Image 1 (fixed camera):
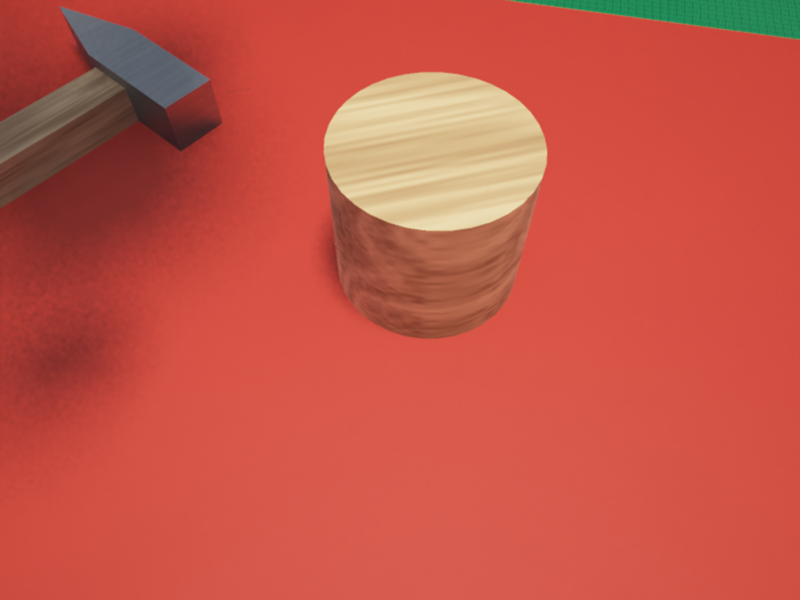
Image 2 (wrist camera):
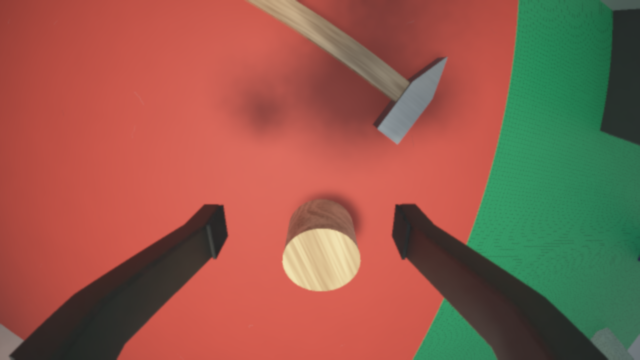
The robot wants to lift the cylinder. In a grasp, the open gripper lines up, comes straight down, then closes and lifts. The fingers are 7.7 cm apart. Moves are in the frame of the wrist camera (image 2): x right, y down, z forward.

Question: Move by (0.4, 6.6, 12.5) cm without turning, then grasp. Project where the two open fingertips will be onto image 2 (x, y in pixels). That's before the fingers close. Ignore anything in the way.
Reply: (276, 273) and (360, 272)

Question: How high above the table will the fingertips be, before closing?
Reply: 2.8 cm

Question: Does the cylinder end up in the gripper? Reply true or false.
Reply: false

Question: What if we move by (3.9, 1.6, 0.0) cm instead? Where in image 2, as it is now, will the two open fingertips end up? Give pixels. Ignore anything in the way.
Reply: (310, 257) and (465, 250)

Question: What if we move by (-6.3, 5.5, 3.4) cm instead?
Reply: (159, 290) and (271, 301)

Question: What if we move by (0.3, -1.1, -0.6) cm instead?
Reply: (228, 197) and (404, 196)

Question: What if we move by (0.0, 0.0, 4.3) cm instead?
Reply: (248, 211) and (375, 210)

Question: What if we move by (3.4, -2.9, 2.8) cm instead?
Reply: (303, 161) and (438, 162)

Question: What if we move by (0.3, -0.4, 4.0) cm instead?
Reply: (252, 204) and (381, 204)

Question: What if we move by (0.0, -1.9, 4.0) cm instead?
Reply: (247, 180) and (376, 179)

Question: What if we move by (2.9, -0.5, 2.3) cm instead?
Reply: (291, 206) and (432, 204)
